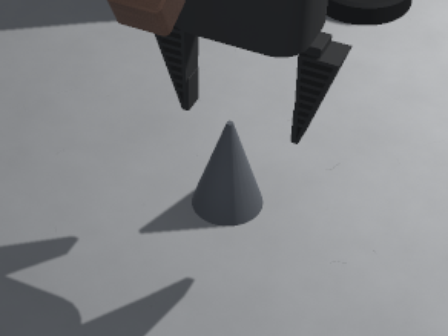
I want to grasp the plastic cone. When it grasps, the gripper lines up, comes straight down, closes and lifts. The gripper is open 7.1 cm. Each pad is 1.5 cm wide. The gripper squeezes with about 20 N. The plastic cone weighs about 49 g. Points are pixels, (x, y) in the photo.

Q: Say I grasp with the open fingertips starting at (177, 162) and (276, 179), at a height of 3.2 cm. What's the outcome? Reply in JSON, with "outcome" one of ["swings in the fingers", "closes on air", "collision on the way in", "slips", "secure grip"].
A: {"outcome": "secure grip"}
